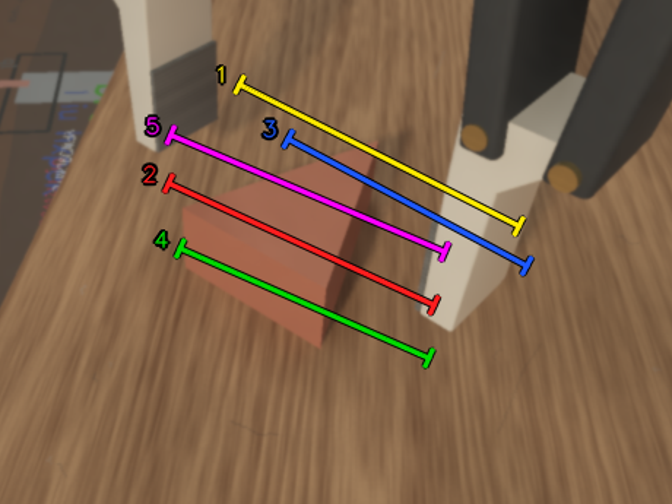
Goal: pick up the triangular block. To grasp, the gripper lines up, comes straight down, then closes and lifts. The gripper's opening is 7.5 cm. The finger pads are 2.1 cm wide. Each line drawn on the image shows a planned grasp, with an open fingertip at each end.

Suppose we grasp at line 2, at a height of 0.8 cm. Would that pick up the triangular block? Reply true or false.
true
